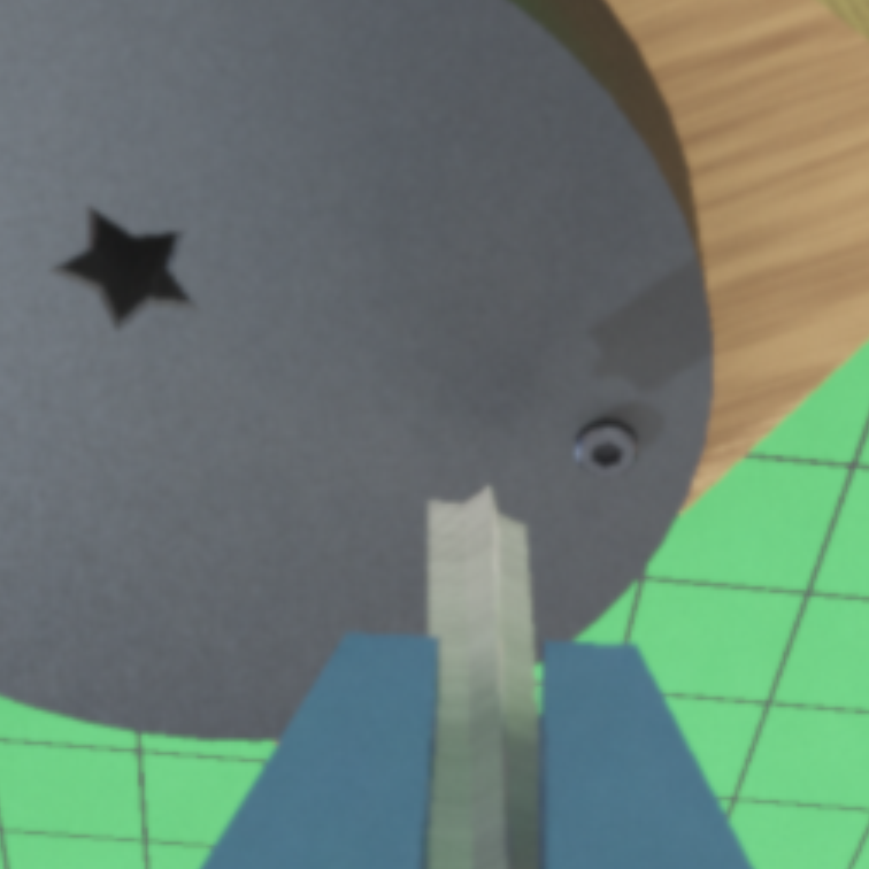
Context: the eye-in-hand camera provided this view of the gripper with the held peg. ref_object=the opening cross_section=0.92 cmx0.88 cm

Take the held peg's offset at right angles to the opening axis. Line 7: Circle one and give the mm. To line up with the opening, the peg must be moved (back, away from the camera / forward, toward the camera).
Forward, toward the camera, 11.8 mm

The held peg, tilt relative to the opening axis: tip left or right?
left

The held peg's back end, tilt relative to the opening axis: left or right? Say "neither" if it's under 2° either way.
neither

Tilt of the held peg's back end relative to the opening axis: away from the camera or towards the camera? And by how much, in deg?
towards, 4.3°

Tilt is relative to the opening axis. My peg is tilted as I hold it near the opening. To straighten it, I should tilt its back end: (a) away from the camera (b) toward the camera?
a

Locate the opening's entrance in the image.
(128, 270)

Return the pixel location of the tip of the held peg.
(472, 526)

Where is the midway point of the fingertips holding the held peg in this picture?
(489, 713)

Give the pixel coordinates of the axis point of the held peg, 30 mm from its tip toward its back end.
(481, 840)

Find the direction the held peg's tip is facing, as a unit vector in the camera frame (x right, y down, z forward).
[-0.04, -0.67, 0.74]

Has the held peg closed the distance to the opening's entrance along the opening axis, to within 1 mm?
no

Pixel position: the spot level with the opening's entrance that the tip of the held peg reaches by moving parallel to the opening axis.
(475, 459)

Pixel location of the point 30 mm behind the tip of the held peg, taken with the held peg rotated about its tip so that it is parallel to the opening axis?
(461, 861)
